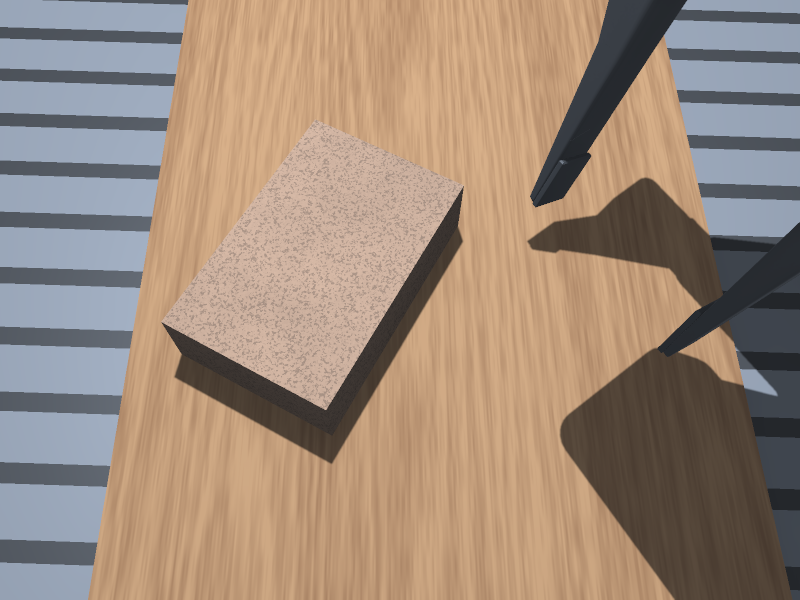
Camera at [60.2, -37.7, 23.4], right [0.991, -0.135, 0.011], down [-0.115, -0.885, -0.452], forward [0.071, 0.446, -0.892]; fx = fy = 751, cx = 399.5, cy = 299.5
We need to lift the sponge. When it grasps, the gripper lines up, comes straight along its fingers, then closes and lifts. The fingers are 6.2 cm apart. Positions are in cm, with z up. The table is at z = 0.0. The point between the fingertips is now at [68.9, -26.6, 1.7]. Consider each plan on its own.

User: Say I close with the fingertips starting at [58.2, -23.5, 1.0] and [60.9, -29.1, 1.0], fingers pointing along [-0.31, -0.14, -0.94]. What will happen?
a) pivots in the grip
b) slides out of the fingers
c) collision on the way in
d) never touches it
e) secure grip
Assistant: c

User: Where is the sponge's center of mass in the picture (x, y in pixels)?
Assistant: [323, 269]

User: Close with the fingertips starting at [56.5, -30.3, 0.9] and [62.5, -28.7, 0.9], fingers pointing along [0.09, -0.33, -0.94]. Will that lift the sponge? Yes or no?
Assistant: No

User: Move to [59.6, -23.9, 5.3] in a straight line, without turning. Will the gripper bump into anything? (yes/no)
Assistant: no
